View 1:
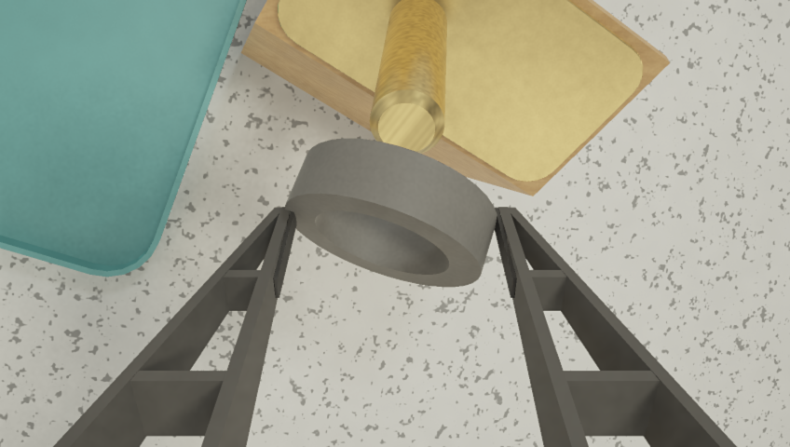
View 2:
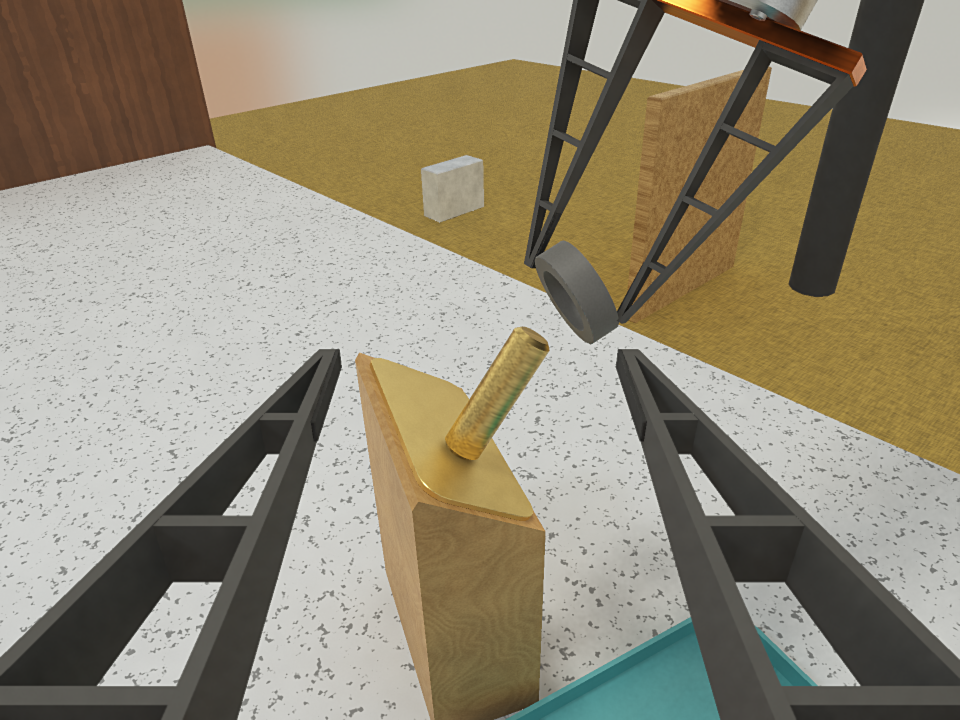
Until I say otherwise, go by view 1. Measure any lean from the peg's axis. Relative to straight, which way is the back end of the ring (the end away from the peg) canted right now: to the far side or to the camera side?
Far side
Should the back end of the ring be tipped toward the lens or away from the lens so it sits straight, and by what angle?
Toward the lens, 30°
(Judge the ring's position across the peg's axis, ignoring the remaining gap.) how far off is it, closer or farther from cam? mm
farther, 5.1 mm
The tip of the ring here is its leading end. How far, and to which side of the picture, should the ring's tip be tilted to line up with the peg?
13° to the left
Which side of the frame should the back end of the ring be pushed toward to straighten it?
Right
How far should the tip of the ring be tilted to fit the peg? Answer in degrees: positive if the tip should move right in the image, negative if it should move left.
-13°
